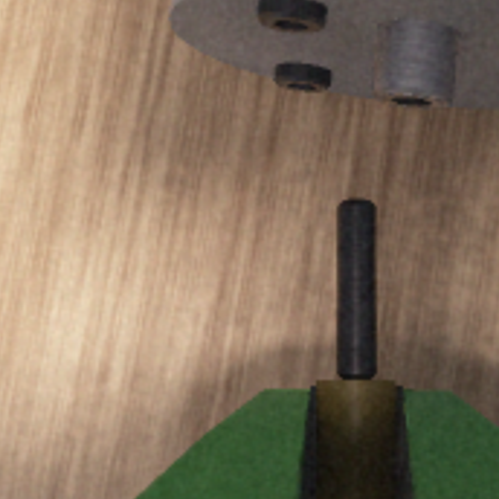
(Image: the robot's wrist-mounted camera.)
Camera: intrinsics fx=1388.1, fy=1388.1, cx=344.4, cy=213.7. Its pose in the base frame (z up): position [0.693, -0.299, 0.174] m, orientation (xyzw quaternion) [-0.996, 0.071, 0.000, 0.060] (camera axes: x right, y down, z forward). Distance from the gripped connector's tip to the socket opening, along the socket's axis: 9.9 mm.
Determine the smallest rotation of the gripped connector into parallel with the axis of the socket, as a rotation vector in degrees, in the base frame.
[-1, 0, -6]
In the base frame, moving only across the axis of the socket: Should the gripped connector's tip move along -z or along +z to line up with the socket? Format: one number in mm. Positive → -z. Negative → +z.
-3.8
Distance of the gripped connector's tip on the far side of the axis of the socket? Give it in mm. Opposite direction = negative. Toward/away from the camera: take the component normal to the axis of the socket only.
3.8
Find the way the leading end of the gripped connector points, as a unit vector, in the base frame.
[0.14, 0.99, 0.01]
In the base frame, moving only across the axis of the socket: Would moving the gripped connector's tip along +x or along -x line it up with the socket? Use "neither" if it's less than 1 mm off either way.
+x
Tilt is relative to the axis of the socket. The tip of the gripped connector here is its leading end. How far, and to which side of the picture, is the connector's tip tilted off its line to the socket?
6° to the left
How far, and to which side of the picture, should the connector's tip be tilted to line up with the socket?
6° to the right
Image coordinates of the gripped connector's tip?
[356, 200]
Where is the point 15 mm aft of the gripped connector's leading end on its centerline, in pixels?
[356, 349]
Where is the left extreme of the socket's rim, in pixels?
[390, 99]
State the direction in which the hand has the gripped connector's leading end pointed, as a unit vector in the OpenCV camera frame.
[0.00, -0.99, 0.11]
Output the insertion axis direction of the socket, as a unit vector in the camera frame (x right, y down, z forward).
[0.10, -0.99, 0.12]
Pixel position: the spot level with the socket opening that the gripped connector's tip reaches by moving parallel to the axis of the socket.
[366, 104]
